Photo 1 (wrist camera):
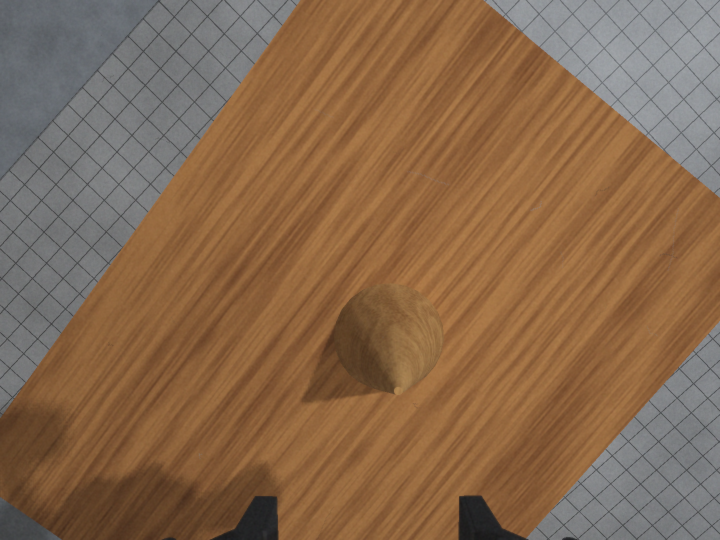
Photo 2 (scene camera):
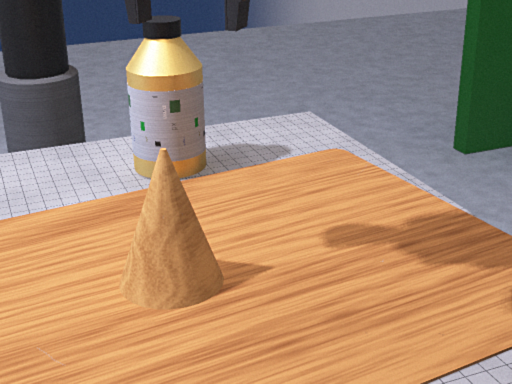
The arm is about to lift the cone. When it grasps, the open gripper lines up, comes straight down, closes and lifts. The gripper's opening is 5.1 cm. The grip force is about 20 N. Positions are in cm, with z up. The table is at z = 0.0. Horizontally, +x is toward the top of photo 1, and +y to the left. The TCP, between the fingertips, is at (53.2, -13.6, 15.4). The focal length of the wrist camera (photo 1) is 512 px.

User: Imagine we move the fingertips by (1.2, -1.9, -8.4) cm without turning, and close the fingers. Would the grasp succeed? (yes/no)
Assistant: yes

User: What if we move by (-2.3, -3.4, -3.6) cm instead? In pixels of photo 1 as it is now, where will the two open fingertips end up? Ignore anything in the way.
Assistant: (390, 519) and (533, 518)

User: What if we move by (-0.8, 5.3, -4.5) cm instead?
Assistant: (157, 463) and (293, 463)
